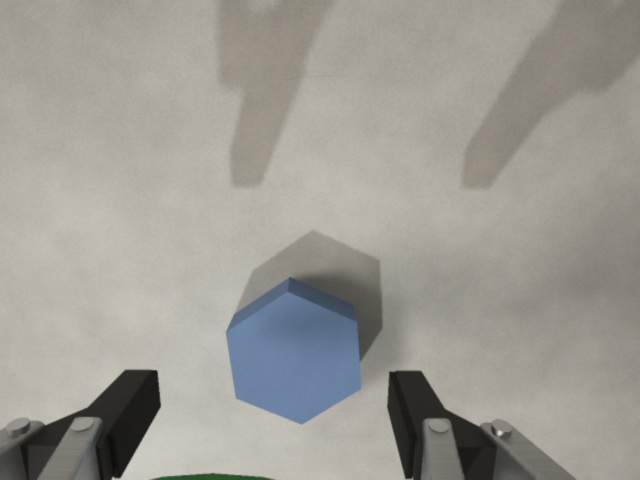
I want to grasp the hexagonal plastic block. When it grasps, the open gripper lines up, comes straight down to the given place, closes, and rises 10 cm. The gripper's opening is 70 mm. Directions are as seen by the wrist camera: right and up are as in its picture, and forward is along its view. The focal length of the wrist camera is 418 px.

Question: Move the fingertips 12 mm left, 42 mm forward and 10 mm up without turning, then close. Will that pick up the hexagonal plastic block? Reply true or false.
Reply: false

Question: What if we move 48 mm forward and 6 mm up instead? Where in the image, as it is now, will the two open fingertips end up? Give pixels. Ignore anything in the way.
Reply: (203, 333) and (369, 334)

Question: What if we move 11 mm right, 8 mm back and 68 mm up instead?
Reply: (188, 159) and (431, 162)

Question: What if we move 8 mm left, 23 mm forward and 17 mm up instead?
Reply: (161, 317) and (354, 319)
